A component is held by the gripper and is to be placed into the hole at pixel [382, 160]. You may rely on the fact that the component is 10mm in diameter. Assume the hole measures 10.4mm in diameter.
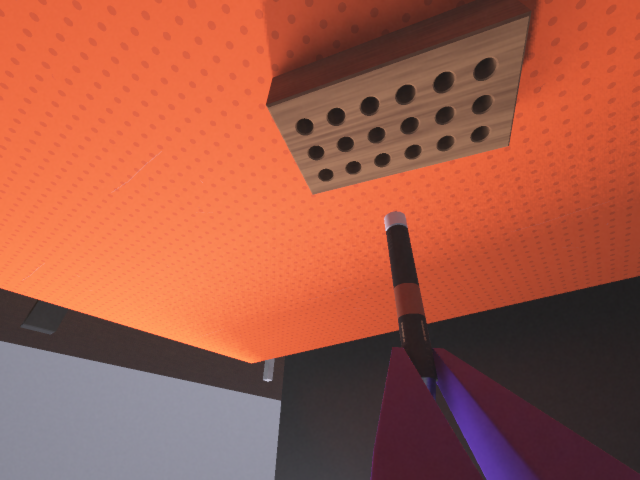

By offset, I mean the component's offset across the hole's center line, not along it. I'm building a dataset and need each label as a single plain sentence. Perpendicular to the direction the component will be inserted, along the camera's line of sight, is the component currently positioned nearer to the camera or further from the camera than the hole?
It is positioned nearer to the camera.
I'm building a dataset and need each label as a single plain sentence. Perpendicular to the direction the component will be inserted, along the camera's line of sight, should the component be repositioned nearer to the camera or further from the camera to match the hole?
It should be repositioned further from the camera.
